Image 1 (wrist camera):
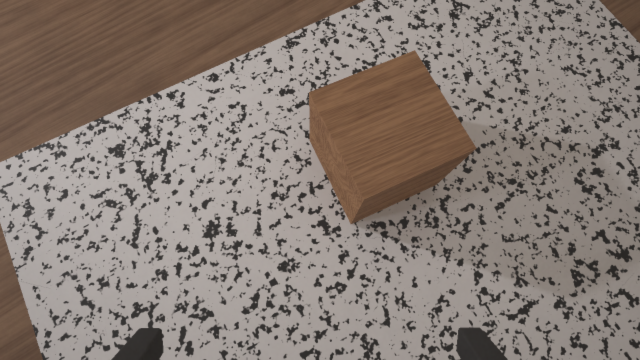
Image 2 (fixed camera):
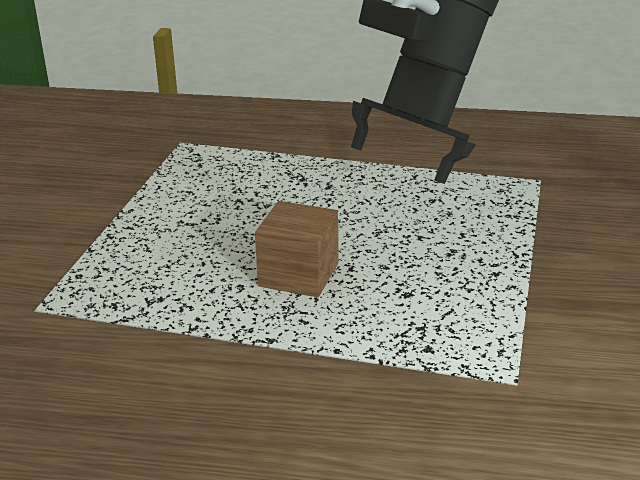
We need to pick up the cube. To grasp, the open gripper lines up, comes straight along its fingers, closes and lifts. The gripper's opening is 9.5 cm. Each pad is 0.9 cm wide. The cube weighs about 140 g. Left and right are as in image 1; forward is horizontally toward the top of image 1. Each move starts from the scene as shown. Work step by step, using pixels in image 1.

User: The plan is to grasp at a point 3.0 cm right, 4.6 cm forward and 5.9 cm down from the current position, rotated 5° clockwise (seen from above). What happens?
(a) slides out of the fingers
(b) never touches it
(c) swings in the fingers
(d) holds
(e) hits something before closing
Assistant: Open fingertips: [277, 222] and [463, 239]
Their height above the table: 3.7 cm
Way in: clear.
Between the pads: nothing. They close 0.7 cm to the side of it.
Answer: b

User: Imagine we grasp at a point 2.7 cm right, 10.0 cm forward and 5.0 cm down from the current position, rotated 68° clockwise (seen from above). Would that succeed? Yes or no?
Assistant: Open fingertips: [329, 55] and [402, 207]
Their height above the table: 4.6 cm
Way in: clear.
The fingers overlap it by 2.0 cm from their tips.
Width at the pads: 6.0 cm
Once gripped, the pads press on it head-on.
Weight: about 140 g
Center of mass: [380, 144]
The pads can hold that.
Answer: Yes

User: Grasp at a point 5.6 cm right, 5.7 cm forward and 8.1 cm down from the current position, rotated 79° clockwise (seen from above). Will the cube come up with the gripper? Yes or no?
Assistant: Open fingertips: [388, 143] and [430, 303]
Their height above the table: 1.5 cm
Way in: a finger hits the cube at [344, 115].
Answer: No

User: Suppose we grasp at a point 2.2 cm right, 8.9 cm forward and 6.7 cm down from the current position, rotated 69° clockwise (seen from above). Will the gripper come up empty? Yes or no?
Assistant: Open fingertips: [321, 87] and [385, 235]
Their height above the table: 2.9 cm
Way in: clear.
The fingers overlap it by 3.5 cm from their tips.
Width at the pads: 6.1 cm
Once gripped, the pads press on it head-on.
Weight: about 140 g
Center of mass: [380, 144]
The pads can hold that.
Answer: No

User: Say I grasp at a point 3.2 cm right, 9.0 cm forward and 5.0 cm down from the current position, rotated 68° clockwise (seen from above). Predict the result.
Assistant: Open fingertips: [338, 70] and [412, 226]
Their height above the table: 4.5 cm
Way in: clear.
The fingers overlap it by 2.1 cm from their tips.
Width at the pads: 6.1 cm
Once gripped, the pads press on it head-on.
Weight: about 140 g
Center of mass: [380, 144]
The pads can hold that.
Answer: It's held firmly, and lifts cleanly.
